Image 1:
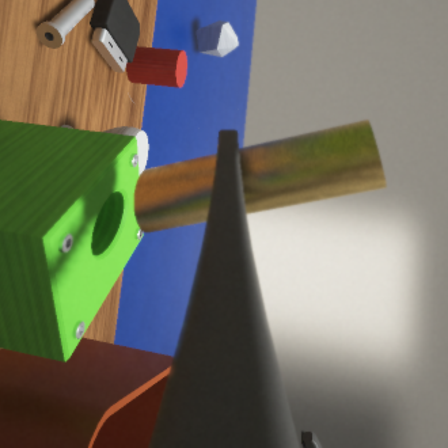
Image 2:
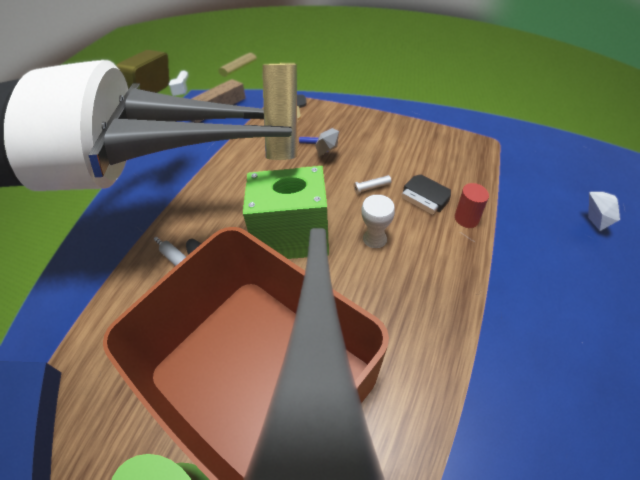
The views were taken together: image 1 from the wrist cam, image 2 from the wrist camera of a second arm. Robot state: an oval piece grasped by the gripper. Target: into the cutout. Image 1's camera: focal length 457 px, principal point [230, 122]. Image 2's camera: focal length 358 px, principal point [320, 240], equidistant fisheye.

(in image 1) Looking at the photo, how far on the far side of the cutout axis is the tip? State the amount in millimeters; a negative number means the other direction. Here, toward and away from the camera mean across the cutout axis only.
-10.5

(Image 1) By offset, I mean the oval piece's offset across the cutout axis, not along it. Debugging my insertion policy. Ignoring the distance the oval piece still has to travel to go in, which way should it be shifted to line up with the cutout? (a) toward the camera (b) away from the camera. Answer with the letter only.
b

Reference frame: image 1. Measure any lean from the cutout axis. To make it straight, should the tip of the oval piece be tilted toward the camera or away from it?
The tip should be tilted 8° toward the camera.

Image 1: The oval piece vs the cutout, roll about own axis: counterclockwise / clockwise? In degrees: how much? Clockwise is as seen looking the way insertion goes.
Counterclockwise, 4°

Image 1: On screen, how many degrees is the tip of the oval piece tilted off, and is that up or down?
18°, down

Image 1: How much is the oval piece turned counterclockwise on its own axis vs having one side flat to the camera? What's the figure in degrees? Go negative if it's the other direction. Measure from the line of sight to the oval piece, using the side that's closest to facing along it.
32
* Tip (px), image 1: [149, 199]
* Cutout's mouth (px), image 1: [111, 222]
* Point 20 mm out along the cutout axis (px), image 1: [178, 233]
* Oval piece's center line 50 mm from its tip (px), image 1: [338, 160]
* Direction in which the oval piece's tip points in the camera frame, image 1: [-0.95, 0.23, 0.23]
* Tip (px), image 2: [281, 156]
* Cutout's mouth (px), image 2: [289, 184]
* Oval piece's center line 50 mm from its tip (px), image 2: [279, 78]
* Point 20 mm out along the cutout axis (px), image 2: [285, 159]
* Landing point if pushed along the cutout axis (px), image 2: [283, 172]
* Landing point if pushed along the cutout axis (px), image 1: [101, 192]
